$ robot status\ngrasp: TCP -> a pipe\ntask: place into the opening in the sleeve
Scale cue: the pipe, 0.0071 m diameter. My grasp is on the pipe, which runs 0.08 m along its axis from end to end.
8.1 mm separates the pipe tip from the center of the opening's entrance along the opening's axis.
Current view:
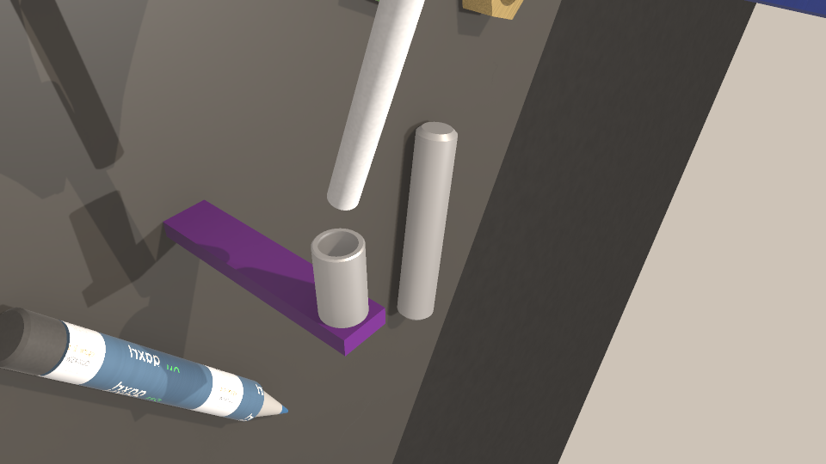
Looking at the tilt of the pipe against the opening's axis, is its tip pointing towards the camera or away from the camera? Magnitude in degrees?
Away, 15°

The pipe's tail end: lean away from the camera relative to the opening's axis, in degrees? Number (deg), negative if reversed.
-15

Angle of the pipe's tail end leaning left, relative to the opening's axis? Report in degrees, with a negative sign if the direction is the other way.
-14

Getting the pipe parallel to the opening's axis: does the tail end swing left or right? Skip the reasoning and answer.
Left

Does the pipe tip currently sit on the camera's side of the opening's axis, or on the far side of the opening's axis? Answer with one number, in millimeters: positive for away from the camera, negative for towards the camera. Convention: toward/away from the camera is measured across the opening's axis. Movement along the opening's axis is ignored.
6

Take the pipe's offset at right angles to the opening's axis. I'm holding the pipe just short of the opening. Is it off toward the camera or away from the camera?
It's off away from the camera.
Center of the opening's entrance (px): [338, 243]
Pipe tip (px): [342, 197]
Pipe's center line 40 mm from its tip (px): [386, 51]
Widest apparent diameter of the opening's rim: 41 px
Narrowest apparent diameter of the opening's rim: 25 px
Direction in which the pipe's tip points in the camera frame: [-0.27, 0.61, 0.75]
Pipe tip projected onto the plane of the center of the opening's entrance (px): [345, 227]
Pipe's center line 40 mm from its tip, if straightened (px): [329, 18]
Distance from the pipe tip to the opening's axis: 6 mm
